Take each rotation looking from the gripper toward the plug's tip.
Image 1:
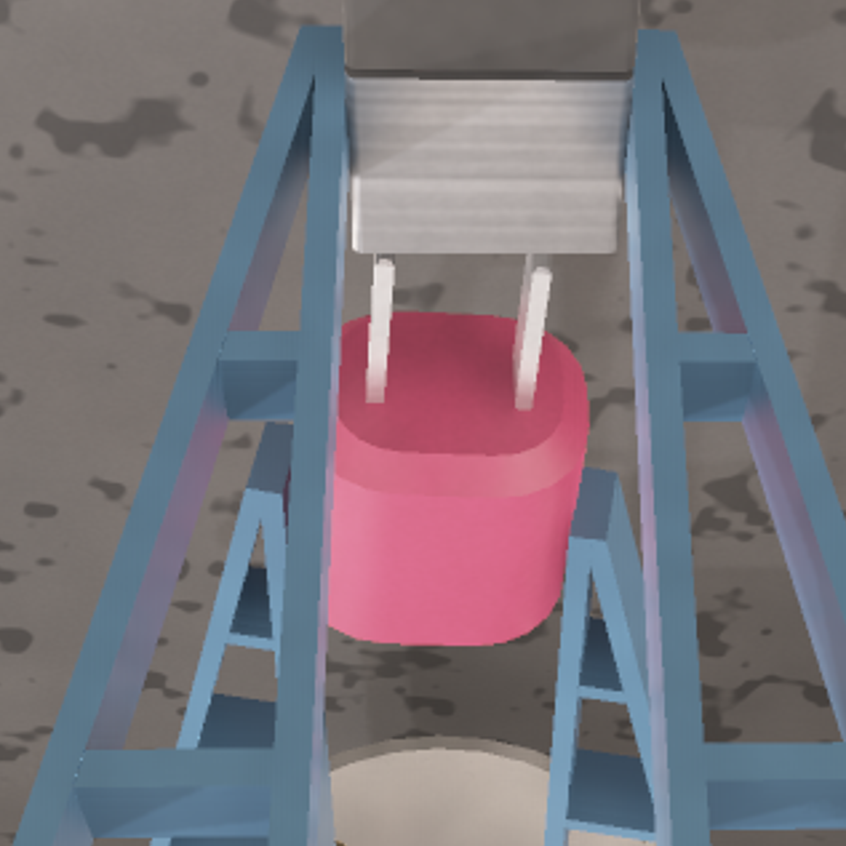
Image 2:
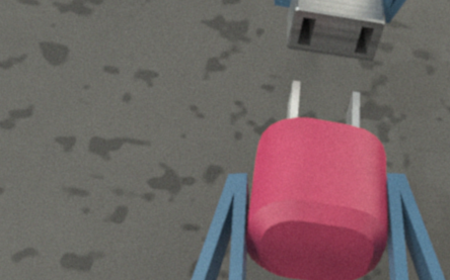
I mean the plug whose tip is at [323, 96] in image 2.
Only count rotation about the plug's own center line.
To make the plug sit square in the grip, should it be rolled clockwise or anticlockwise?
anticlockwise

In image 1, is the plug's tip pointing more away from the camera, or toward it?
toward

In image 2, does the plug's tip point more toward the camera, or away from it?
away
